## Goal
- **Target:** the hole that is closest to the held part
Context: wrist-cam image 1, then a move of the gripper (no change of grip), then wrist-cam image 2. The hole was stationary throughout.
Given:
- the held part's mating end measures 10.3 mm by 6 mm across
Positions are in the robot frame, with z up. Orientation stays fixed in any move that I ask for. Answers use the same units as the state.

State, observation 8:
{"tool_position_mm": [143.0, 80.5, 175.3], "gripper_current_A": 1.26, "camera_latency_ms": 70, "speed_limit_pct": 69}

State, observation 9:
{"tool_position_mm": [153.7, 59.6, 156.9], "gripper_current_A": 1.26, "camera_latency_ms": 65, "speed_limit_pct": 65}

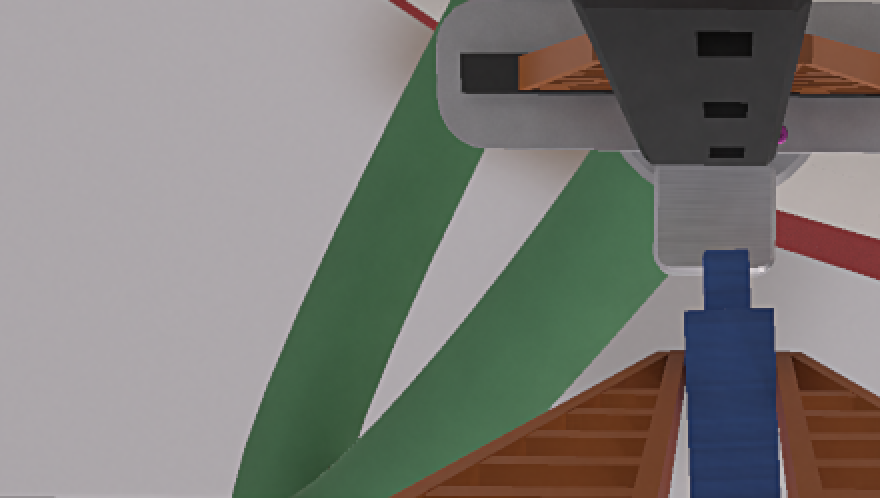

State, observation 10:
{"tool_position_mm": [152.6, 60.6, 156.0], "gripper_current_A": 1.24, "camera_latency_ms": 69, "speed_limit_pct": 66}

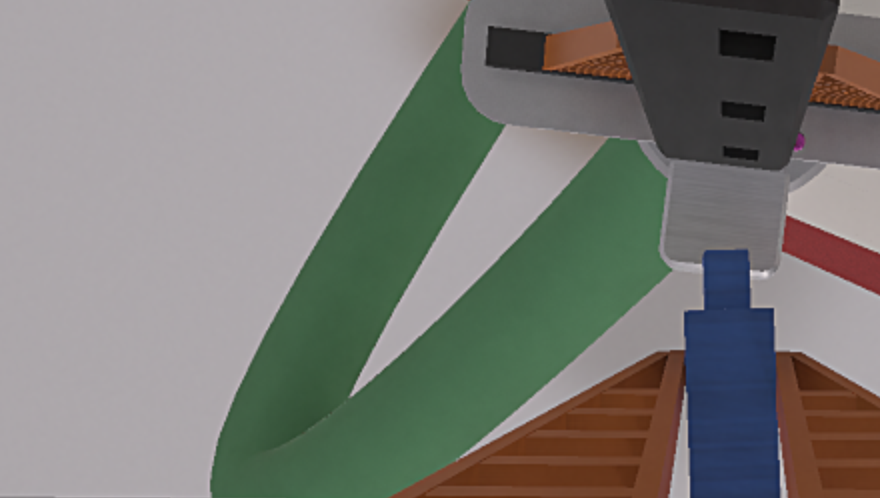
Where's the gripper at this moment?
[152.6, 60.6, 156.0]

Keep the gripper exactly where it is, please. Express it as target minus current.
[0.0, 0.0, 0.0]
